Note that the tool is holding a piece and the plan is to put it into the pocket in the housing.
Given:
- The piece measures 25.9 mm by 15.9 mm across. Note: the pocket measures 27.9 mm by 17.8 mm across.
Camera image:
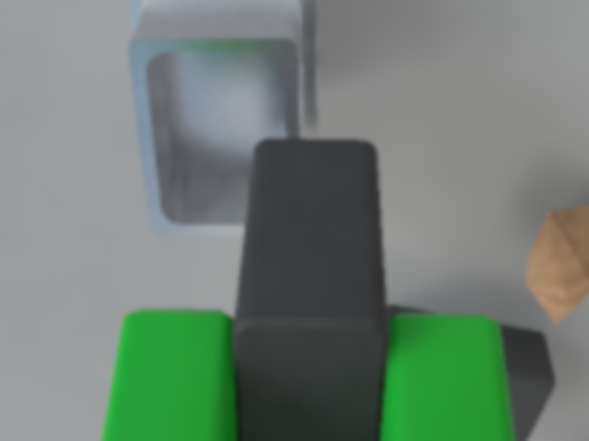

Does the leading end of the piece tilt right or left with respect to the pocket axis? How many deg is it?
0.0°
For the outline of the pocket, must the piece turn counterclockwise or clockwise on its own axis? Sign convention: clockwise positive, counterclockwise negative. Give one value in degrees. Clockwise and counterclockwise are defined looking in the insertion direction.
-1.4
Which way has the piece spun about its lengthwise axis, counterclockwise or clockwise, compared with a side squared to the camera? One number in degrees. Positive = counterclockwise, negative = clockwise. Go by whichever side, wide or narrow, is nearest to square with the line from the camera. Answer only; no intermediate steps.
0.2
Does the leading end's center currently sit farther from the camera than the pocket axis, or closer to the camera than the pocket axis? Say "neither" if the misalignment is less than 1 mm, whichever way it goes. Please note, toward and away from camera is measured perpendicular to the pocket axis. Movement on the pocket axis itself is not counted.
farther
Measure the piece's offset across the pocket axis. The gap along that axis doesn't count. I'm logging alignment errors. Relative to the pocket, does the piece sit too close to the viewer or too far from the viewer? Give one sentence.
It sits too far from the viewer.
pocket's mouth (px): (219, 143)
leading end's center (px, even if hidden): (314, 217)
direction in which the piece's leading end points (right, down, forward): [0.00, -0.56, 0.83]
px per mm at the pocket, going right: 7.5
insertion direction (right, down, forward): [0.00, -0.56, 0.83]
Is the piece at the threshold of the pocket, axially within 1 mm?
no
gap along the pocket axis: 6.8 mm
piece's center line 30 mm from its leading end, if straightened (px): (309, 384)
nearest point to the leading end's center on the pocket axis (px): (214, 172)
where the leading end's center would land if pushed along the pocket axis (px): (315, 187)
